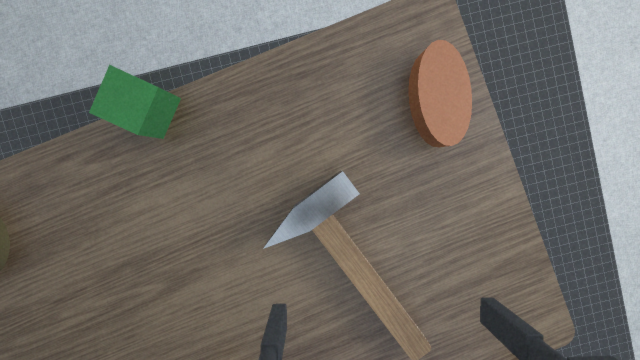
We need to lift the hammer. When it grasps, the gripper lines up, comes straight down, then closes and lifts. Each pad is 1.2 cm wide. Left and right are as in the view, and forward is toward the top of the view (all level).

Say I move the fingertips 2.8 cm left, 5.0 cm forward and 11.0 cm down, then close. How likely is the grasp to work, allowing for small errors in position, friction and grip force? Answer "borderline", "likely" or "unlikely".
unlikely

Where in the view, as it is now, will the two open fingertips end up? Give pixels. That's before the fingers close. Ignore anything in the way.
(266, 200) and (384, 197)

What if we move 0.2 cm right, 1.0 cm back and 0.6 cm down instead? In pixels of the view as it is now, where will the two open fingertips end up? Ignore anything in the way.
(291, 327) and (476, 321)

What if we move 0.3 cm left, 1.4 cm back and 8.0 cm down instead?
(291, 283) and (422, 279)
